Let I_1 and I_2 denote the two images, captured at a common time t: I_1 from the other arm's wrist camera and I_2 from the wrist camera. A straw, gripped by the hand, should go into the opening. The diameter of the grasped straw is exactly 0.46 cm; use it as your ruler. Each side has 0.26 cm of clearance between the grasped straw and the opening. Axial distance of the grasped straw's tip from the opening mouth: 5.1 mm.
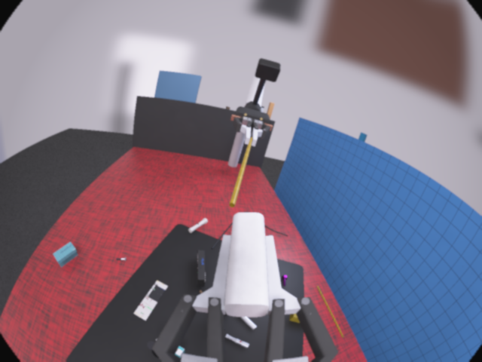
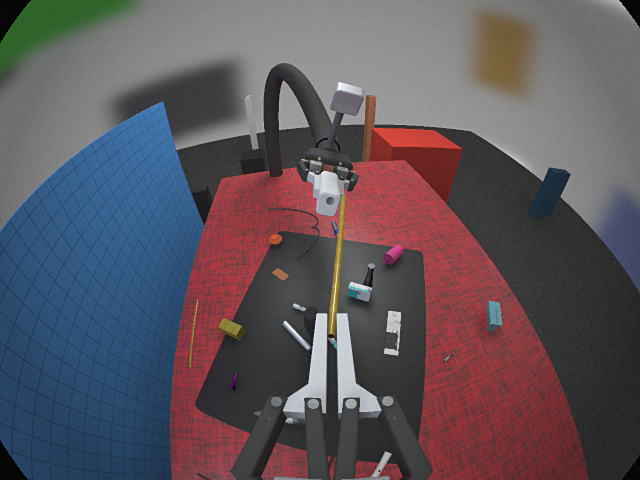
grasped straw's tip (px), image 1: (232,205)
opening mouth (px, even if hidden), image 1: (247,219)
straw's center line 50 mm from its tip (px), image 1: (240,174)
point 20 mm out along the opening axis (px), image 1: (247,203)
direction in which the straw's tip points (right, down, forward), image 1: [-0.13, 0.53, -0.84]
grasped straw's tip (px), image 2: (343,197)
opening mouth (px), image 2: (330,201)
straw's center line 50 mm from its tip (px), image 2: (341,220)
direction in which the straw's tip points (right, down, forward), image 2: [0.10, -0.58, 0.81]
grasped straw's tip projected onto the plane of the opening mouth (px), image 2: (343,195)
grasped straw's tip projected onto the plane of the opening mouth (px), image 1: (231,209)

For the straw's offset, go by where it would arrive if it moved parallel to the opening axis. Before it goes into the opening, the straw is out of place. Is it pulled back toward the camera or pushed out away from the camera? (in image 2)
Pulled back
